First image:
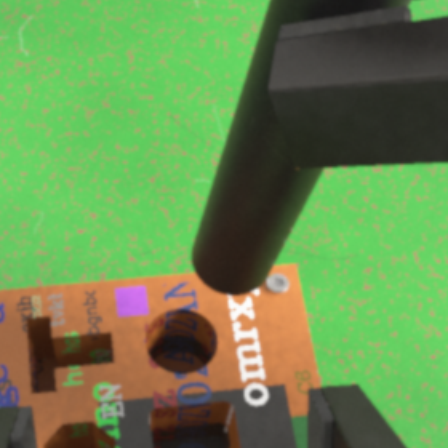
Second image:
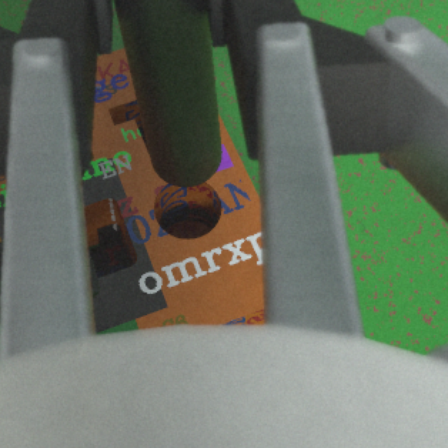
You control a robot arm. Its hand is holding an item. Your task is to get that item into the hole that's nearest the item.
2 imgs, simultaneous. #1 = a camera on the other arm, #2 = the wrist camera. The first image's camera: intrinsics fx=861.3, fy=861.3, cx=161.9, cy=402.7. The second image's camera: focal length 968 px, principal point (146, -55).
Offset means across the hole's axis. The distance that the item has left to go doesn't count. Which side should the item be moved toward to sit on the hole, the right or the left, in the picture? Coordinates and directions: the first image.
left

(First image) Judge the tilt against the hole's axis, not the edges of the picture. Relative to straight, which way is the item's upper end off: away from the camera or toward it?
Its upper end is off toward the camera.

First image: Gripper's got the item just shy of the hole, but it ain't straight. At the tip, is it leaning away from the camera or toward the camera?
Away

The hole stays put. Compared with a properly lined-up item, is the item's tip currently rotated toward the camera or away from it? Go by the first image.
The tip is rotated 4° away from the camera.

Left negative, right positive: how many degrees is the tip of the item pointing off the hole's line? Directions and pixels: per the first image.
-6°
